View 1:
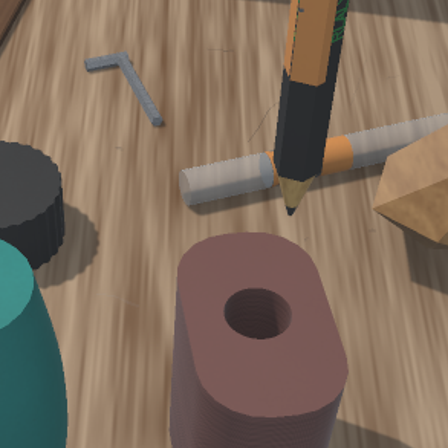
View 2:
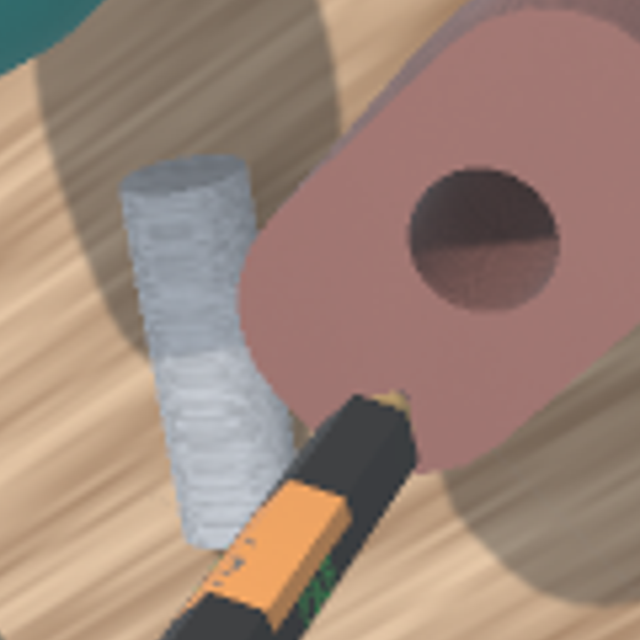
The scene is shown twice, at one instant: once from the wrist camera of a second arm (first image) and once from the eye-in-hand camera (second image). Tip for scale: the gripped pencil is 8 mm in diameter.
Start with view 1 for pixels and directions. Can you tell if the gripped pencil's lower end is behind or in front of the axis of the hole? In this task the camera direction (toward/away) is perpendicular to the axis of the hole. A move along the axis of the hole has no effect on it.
In front
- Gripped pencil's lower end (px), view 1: (290, 214)
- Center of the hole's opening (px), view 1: (257, 313)
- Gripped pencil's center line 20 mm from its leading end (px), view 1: (303, 115)
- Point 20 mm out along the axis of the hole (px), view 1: (269, 236)
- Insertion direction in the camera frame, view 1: [0.00, 0.64, 0.77]
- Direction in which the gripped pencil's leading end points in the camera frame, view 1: [0.02, 0.65, 0.76]
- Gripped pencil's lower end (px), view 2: (402, 396)
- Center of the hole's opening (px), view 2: (483, 241)
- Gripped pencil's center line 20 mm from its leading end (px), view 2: (335, 490)
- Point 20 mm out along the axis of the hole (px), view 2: (427, 322)
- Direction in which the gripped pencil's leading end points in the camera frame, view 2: [0.35, -0.34, 0.87]
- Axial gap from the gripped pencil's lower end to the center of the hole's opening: 27.3 mm
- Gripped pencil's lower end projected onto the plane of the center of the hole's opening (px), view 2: (480, 278)
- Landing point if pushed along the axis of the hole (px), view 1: (272, 322)
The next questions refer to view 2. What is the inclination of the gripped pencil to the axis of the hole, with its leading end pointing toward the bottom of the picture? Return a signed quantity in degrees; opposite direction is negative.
+1
